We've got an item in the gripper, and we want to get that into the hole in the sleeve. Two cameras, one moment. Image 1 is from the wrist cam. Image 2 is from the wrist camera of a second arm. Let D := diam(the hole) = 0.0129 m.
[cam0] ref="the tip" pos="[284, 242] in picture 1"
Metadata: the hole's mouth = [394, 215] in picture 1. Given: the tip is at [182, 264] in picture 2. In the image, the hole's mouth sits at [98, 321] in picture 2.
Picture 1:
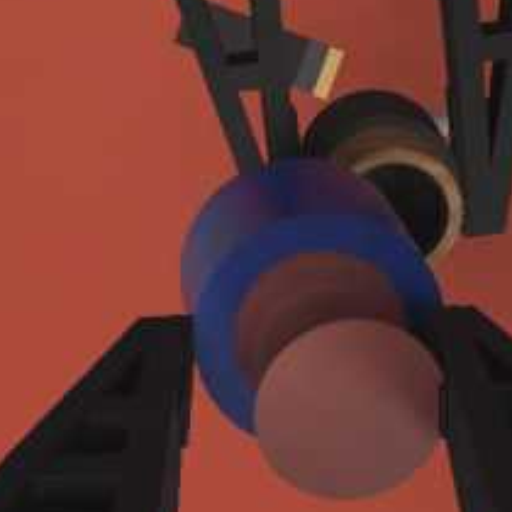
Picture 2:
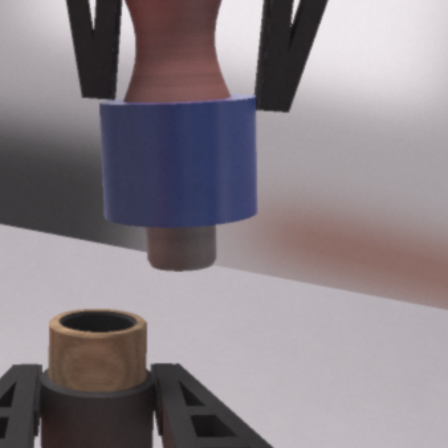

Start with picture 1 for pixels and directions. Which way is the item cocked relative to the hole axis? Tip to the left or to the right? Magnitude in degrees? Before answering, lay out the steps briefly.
Tip at [284, 242]
30 mm back along its center line: [322, 338]
If it were straight, that would be at [306, 341]
The difference has a component of 16.5 px to the right
At about 9.71 px/mm, that's 16.5 / 9.71 = 1.7 mm
Its rear end leans asin(1.7 / 30) = 3° that way, so its tip points to the left
Answer: 3° left
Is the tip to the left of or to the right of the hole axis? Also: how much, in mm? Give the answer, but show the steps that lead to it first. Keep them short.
Tip at [284, 242], hole at [394, 215]
Gap along the axis ≈ 11.1 mm
Pushed straight in, it lands at [278, 212]
Its miss has a component of 109.8 px to the left
Scale that way ≈ 7.93 px/mm
Offset = 109.8 / 7.93 = 13.8 mm
Answer: 13.8 mm left
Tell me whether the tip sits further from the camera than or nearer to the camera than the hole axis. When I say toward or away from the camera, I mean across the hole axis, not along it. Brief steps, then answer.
Picture 1: tip at [284, 242], hole at [394, 215]
Picture 2: tip at [182, 264], hole at [98, 321]
Let g be the gap along the axis, d the offset away from picture 1's camera, and s the offset to the right in picture 1
s ≈ -13.8 mm
In picture 1 it looks -2.0 mm out along the axis: 0.35 g + 0.93 d + 0.08 s = -2.0
In picture 2 it looks 10.1 mm out along the axis: 0.96 g + 0.27 d - 0.06 s = 10.1
Solving: g = 11.1 mm, d = -5.1 mm
Answer: Nearer
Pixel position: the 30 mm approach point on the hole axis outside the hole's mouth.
[430, 303]
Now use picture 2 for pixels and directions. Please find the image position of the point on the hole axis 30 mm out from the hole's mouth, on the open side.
[99, 154]
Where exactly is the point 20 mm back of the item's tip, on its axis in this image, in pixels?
[178, 150]
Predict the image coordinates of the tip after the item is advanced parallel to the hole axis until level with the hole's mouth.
[180, 325]
